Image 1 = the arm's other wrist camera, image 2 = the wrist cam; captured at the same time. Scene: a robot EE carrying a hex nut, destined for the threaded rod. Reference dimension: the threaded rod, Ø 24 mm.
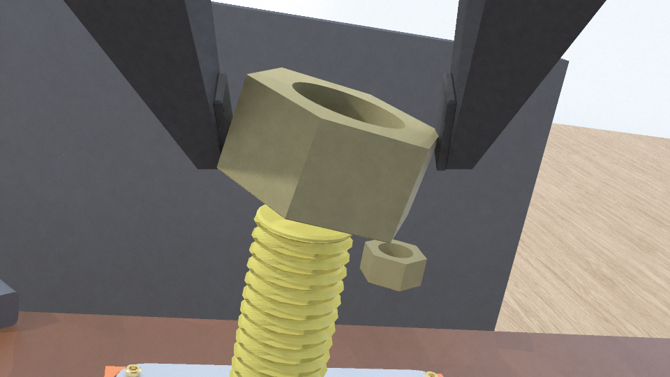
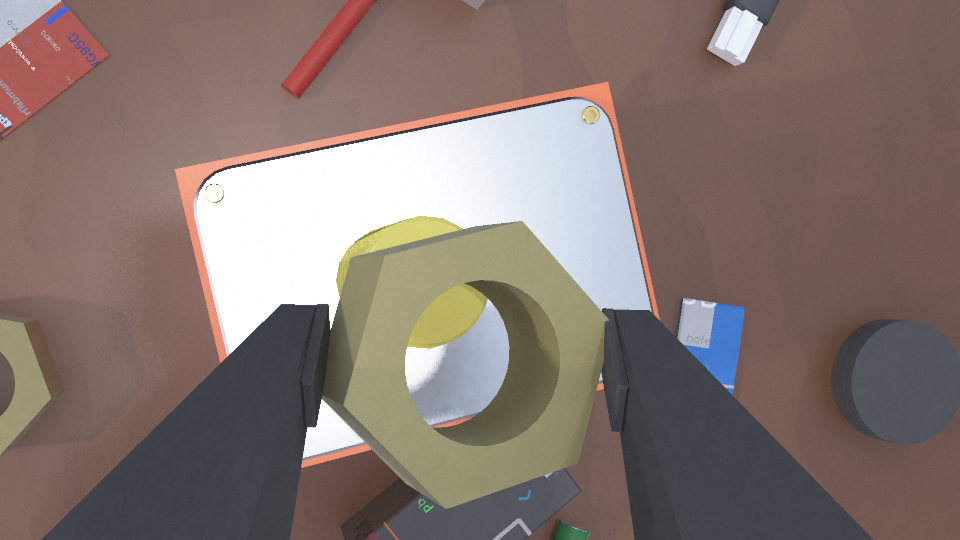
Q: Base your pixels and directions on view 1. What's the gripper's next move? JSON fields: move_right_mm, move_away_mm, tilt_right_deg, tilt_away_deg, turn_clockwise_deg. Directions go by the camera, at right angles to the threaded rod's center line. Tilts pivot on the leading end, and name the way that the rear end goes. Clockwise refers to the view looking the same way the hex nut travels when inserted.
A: {"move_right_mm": -1.3, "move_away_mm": 11.8, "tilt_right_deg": -9, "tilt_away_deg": 0, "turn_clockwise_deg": 0}
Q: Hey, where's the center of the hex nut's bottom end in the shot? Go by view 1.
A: (316, 193)
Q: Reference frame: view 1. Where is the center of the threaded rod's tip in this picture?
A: (306, 217)
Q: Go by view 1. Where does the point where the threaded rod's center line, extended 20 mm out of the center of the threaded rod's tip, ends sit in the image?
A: (321, 135)
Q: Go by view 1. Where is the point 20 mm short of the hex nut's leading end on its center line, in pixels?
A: (348, 106)
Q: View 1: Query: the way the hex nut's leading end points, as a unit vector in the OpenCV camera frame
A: [-0.34, 0.90, 0.29]
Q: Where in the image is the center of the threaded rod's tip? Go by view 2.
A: (427, 282)
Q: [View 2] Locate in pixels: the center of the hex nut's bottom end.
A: (440, 353)
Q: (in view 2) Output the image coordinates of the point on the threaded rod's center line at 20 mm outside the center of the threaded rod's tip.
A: (446, 283)
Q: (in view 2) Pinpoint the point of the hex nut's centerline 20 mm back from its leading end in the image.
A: (483, 362)
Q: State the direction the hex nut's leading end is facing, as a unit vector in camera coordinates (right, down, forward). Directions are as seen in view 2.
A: [-0.36, 0.00, 0.93]
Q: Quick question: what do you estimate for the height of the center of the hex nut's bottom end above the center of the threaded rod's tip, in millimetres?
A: 10.1 mm
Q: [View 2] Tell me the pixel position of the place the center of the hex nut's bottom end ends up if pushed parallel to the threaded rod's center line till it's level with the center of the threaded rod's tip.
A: (431, 349)
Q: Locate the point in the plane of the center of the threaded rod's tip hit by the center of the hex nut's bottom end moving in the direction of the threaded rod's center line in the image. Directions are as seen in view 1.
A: (308, 236)
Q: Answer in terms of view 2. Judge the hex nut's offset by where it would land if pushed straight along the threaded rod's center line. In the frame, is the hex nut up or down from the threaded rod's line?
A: It's down from the line in the frame.
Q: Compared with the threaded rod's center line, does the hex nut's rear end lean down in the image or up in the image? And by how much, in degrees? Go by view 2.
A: 0°
